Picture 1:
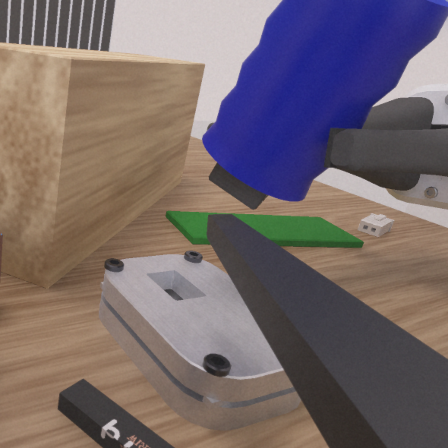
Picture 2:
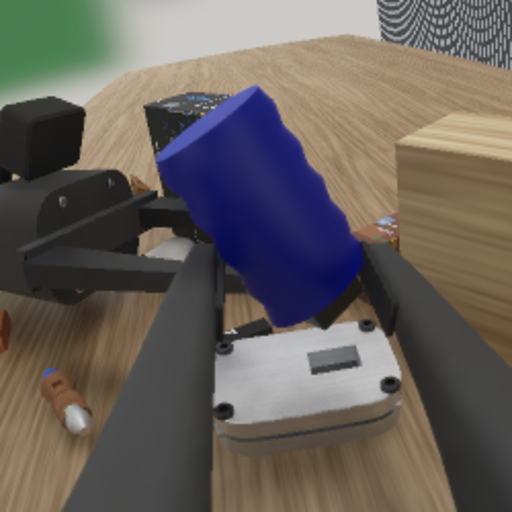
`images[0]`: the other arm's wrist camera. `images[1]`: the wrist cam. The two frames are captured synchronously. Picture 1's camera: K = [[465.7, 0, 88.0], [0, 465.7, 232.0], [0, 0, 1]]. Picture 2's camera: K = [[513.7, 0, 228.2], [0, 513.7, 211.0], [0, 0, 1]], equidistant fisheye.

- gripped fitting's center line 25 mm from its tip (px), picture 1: [284, 118]
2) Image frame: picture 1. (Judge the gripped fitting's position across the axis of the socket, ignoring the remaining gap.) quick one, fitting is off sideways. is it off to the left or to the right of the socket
to the right
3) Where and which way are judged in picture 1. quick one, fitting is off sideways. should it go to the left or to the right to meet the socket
to the left
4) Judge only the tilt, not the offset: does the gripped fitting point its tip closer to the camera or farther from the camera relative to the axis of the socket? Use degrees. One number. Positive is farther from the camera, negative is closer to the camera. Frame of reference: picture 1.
18
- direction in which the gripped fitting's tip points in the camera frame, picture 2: [0.56, 0.77, 0.32]
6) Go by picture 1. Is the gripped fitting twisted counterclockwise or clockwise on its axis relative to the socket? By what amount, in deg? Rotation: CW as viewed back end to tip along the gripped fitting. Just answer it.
31° counterclockwise
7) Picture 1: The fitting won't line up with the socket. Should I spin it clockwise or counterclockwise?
Spin it 31° clockwise.
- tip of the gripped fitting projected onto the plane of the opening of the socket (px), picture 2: [339, 389]
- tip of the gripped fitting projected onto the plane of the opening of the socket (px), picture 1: [213, 280]
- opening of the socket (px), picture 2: [334, 359]
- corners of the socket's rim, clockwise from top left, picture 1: [145, 273], [175, 270], [207, 296], [175, 300]
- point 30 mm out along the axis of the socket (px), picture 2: [327, 284]
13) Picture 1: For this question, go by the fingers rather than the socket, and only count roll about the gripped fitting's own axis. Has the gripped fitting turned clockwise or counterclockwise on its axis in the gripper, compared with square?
counterclockwise
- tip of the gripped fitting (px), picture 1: [237, 187]
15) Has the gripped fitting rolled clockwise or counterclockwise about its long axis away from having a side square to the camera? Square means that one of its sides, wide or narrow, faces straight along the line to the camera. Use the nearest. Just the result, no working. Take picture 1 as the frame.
clockwise
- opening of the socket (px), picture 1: [175, 284]
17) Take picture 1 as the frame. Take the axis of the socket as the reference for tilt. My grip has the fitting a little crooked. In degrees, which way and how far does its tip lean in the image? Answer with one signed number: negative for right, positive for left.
16°
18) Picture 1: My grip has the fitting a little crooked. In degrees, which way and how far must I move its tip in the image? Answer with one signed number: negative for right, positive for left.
-16°
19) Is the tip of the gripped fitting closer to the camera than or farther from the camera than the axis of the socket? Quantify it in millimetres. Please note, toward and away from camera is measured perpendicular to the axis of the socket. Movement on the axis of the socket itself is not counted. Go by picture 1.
9.5 mm farther
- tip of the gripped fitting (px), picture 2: [333, 305]
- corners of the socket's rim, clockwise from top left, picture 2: [307, 352], [355, 344], [362, 366], [311, 375]
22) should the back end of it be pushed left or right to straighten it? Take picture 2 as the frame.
right
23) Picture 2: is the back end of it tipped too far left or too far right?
left
